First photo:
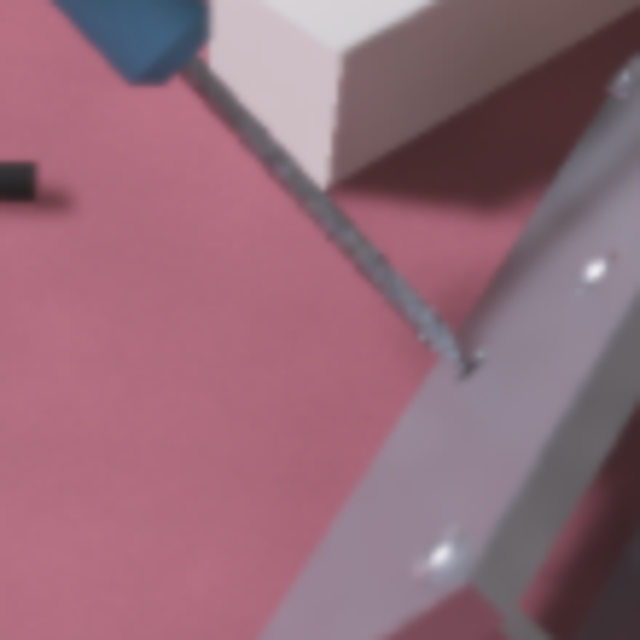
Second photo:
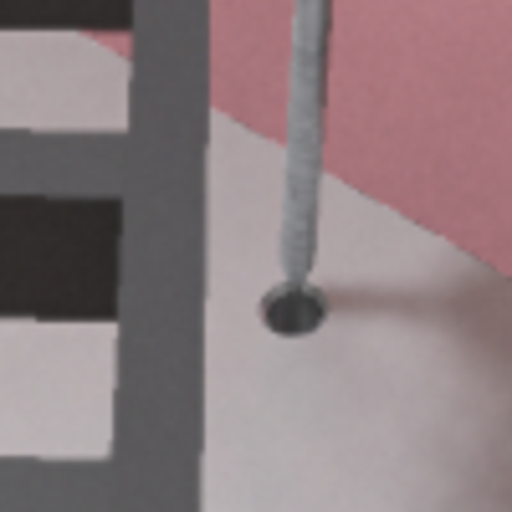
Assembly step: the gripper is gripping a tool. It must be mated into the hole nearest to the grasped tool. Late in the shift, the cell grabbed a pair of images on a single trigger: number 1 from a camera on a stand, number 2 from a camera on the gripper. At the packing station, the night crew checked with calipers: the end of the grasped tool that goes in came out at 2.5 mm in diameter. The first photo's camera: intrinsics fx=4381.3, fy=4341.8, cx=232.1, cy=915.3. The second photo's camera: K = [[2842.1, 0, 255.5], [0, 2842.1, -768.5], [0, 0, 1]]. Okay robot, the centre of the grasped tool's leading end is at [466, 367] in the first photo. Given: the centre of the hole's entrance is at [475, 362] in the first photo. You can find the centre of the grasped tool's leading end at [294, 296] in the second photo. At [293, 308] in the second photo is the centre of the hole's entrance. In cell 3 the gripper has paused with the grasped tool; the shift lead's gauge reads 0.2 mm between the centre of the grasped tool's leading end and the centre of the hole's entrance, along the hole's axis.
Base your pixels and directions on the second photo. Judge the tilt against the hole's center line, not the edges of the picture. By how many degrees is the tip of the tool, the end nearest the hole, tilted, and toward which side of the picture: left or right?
6° to the left
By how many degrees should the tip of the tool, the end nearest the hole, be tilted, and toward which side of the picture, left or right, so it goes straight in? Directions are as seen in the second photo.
6° to the right
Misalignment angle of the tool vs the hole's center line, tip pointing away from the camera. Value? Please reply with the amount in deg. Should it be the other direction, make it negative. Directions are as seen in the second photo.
4
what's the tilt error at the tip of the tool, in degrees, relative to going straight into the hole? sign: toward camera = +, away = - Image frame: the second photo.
-4°
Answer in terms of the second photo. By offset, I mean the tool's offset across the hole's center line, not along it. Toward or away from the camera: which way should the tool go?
Toward the camera
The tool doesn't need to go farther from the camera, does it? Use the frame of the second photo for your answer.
No, it doesn't.
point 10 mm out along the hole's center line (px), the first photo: [392, 282]
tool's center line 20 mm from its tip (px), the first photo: [308, 195]
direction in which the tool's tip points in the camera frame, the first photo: [0.68, 0.72, 0.14]
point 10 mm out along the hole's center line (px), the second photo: [284, 200]
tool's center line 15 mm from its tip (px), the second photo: [304, 142]
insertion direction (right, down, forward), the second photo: [0.07, 0.89, 0.46]
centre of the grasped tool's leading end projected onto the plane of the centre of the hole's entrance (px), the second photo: [294, 297]
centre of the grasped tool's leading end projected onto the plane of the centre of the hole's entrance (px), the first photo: [468, 369]
